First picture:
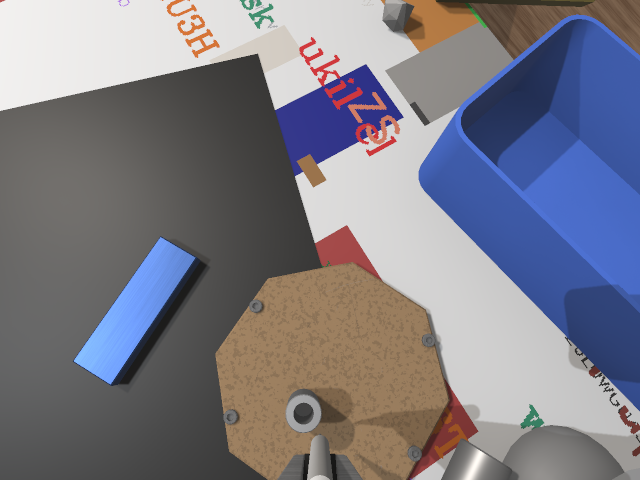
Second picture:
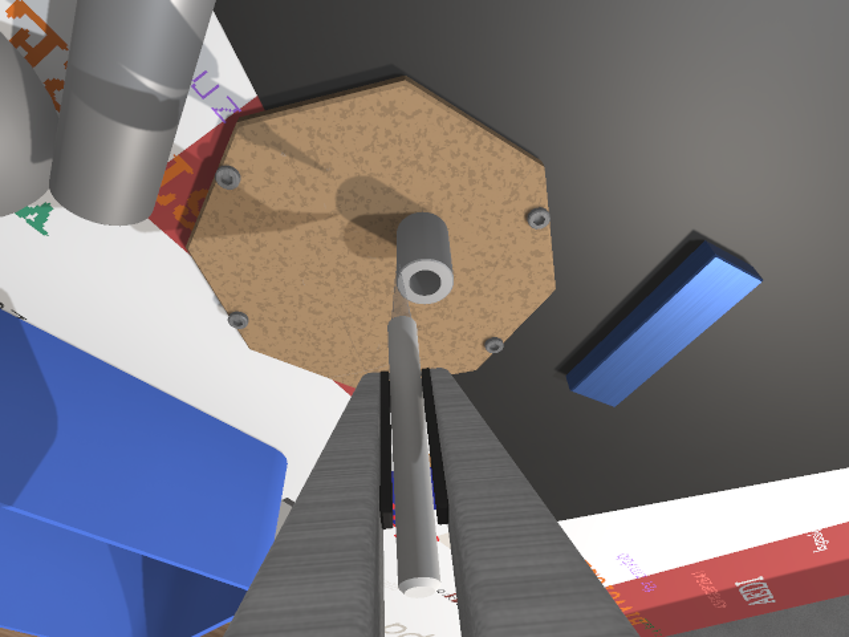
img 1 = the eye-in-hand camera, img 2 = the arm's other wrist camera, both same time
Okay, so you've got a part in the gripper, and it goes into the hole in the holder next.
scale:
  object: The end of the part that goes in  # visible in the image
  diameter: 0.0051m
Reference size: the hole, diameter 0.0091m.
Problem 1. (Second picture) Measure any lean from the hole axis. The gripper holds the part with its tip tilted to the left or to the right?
The tip is tilted to the left.
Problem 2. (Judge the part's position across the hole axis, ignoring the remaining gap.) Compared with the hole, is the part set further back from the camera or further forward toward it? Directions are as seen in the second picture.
Further forward
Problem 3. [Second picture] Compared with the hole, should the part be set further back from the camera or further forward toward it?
Further back
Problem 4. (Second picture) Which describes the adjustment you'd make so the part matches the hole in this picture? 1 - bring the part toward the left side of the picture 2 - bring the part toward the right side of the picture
2
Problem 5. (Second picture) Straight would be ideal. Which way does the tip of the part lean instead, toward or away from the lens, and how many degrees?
Toward the lens, 2°
